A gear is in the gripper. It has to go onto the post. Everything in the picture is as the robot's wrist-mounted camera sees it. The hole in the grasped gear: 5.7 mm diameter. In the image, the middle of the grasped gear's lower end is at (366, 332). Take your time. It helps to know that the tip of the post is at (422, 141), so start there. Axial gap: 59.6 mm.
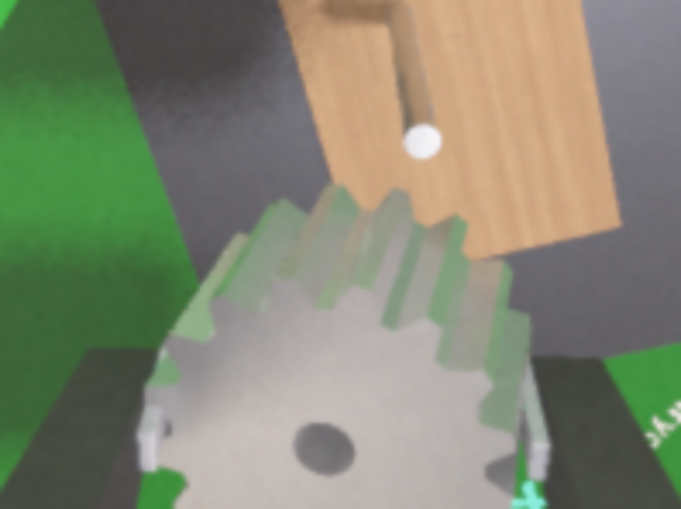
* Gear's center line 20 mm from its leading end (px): (324, 448)
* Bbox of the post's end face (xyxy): [404, 125, 440, 157]
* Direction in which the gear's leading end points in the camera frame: [0.21, -0.37, 0.90]
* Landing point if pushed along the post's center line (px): (353, 105)
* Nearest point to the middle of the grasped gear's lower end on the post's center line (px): (464, 378)
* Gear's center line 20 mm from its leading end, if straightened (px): (373, 461)
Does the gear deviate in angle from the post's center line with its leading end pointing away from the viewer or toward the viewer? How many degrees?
Away, 5°
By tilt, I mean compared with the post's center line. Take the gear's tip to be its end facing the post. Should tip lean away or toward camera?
toward
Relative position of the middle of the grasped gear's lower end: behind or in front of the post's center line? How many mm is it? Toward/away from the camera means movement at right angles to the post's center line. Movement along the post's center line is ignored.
In front, 7.4 mm
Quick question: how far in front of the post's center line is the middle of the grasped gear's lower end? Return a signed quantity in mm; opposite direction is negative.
7.4
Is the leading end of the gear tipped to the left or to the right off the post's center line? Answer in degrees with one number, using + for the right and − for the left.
12
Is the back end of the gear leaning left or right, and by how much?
Left, 12°
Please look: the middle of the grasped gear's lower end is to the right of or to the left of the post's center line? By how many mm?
Left, 9.7 mm
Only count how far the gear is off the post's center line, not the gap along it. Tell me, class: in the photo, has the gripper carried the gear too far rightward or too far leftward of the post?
It has carried it too far leftward.
